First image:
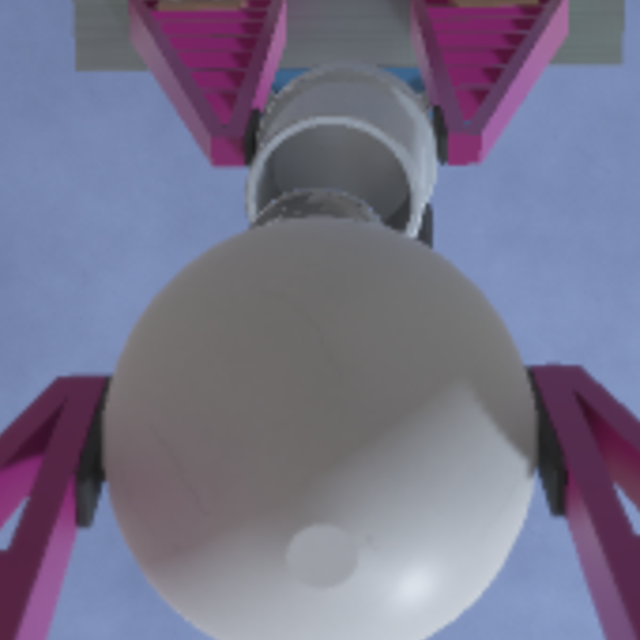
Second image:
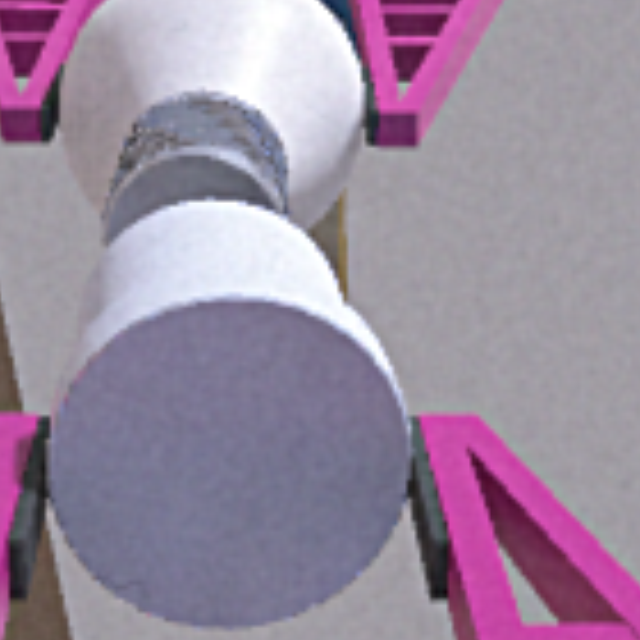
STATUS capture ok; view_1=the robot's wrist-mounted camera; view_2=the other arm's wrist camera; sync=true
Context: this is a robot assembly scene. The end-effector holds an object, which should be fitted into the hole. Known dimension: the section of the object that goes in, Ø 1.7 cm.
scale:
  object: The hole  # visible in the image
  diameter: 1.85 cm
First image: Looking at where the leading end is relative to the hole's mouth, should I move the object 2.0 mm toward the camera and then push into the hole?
Not yet. Tilt the object's tail end 6 degrees left, pivoting on its leading end. Then make that move, and push it straight in.
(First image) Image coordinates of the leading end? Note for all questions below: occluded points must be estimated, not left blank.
(316,259)
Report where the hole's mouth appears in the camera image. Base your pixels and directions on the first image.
(333,200)
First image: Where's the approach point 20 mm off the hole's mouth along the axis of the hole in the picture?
(317,256)
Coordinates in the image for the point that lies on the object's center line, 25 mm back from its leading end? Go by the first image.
(318,363)
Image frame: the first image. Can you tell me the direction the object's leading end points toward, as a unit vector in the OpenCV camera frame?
[-0.01, -0.23, 0.97]
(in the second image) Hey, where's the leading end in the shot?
(194,236)
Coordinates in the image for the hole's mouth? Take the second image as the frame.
(210,324)
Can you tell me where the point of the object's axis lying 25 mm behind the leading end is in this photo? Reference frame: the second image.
(206,146)
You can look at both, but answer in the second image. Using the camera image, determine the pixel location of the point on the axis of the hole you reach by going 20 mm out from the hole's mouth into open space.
(197,238)
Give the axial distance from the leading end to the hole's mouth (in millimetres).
15.3
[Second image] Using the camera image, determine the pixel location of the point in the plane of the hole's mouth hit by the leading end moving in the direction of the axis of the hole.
(203,302)
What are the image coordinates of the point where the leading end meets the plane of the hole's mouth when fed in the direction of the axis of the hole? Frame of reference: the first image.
(329,216)
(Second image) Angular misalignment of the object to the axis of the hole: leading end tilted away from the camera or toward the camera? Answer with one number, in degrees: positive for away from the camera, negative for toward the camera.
+1
